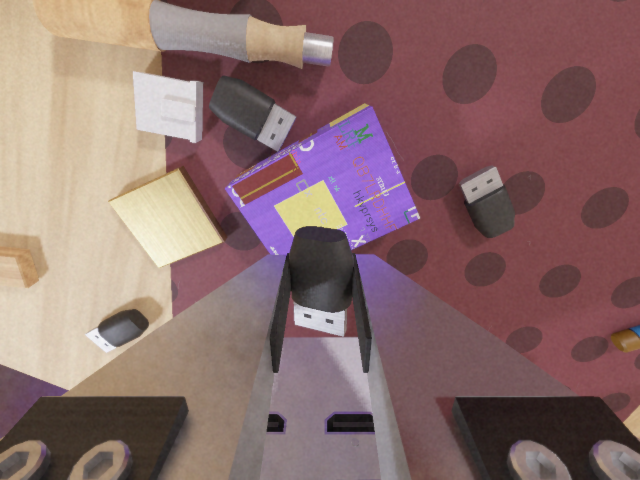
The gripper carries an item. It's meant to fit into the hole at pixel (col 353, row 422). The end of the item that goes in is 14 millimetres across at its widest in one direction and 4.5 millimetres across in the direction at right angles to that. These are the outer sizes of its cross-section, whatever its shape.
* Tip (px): [321, 325]
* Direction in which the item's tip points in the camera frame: [0.01, 0.90, 0.43]
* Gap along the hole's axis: 25.3 mm
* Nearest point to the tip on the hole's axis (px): [357, 356]
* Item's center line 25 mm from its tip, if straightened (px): [321, 245]
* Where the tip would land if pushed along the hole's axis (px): [321, 388]
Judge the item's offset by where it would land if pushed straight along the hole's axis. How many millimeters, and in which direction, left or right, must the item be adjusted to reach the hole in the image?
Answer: 9.6 mm, right
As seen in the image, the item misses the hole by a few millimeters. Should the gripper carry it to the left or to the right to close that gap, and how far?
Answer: To the right, 9.6 mm
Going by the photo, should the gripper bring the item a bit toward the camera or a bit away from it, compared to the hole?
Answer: A bit toward the camera, 10.2 mm.
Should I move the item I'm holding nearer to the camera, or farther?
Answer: I should move it nearer.
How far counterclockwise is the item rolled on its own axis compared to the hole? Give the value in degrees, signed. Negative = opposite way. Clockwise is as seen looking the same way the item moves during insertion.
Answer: -19.8
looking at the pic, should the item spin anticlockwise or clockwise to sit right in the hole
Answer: anticlockwise
